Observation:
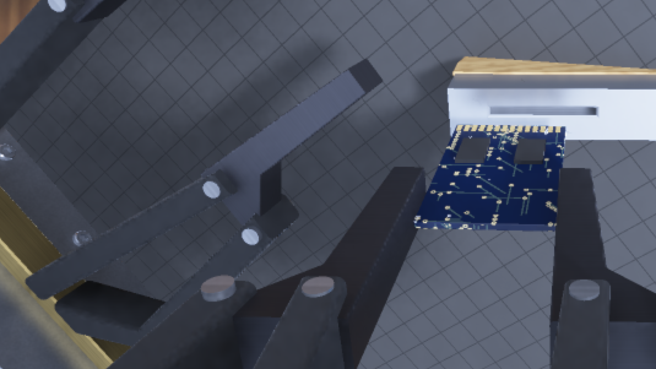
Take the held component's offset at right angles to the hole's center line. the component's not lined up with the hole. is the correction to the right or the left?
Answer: to the right
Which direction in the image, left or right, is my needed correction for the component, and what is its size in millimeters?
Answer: Right, 8 mm
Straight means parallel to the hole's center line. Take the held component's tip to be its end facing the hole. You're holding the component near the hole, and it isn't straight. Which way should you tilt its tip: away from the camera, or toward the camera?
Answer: away
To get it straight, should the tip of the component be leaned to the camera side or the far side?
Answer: Lean it 2° to the far side.
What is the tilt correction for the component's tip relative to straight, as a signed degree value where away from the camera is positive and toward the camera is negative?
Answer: +2°
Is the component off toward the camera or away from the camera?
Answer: away from the camera
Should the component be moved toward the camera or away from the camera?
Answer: toward the camera
